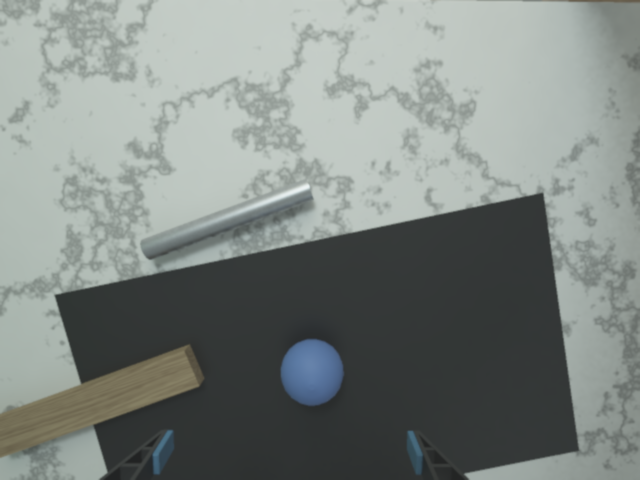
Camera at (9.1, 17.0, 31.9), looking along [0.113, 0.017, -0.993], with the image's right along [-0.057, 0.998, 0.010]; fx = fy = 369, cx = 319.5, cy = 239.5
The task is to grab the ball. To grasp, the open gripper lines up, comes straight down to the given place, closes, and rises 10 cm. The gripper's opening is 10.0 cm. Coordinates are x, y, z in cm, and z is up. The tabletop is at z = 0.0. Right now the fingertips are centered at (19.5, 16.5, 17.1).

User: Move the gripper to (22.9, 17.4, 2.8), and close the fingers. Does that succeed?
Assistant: Yes.

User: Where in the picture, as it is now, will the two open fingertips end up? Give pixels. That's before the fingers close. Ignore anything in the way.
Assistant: (250, 366) and (371, 366)

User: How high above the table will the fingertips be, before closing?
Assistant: 2.8 cm

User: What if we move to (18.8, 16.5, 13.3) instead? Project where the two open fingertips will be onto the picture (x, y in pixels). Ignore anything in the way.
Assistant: (201, 380) and (390, 381)

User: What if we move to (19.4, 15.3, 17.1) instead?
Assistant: (145, 435) and (379, 436)
